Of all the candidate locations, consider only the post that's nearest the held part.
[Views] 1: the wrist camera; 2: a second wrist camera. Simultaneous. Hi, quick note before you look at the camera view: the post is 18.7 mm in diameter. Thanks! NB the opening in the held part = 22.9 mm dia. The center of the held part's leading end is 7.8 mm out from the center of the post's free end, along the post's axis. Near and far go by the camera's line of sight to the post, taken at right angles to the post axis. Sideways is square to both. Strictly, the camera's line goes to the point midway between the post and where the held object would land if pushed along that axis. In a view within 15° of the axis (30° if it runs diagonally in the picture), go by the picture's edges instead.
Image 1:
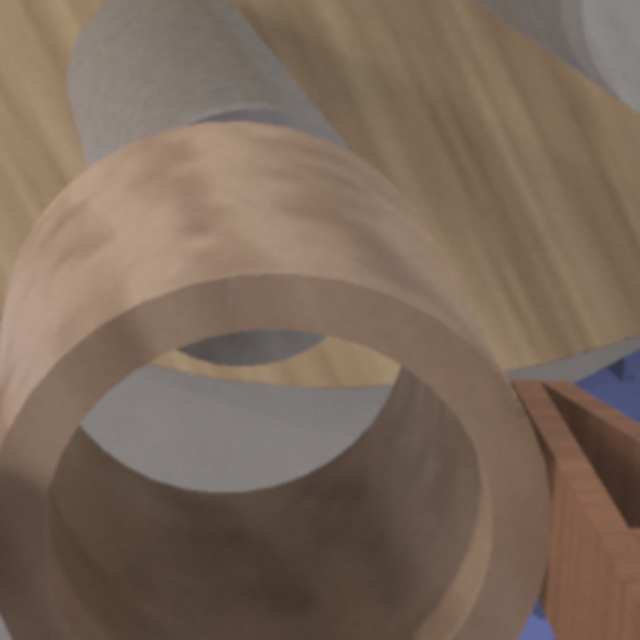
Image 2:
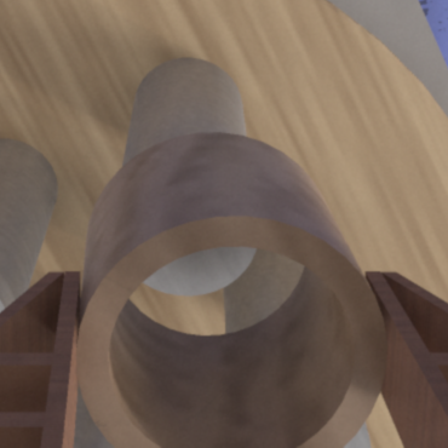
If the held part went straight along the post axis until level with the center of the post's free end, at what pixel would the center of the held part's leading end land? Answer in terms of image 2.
(208, 212)
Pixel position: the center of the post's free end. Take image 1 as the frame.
(248, 239)
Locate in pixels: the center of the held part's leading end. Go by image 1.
(227, 332)
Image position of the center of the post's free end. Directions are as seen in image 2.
(184, 232)
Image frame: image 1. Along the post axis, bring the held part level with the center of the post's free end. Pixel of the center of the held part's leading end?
(206, 281)
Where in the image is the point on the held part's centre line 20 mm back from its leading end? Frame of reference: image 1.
(267, 533)
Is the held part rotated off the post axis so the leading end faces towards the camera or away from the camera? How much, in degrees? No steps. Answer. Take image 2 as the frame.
away, 3 degrees
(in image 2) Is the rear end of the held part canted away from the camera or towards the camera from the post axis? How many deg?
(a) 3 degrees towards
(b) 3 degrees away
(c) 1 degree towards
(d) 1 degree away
a
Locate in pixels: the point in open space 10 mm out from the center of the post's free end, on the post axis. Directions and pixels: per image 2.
(183, 279)
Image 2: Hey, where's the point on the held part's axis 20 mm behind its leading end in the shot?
(231, 358)
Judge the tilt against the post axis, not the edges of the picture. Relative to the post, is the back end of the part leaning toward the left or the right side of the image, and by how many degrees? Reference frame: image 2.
Toward the right side, 5 degrees
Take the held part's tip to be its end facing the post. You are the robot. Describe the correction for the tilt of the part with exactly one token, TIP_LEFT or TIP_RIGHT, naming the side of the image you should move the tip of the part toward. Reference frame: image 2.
TIP_RIGHT
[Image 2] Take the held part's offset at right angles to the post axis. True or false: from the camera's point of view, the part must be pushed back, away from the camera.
True
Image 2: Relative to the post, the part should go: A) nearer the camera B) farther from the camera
B
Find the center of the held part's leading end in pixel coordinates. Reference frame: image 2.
(209, 247)
